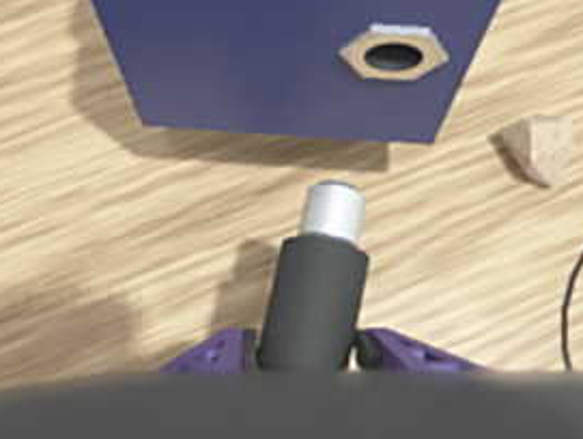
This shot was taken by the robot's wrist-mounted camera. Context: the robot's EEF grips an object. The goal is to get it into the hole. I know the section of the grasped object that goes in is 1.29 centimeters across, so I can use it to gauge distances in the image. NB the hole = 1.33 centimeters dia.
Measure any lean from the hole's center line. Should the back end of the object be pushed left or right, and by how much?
Right, 7.8°
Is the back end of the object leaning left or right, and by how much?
Left, 7.8°
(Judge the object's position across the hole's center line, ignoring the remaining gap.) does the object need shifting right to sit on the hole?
yes
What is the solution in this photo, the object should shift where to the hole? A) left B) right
B
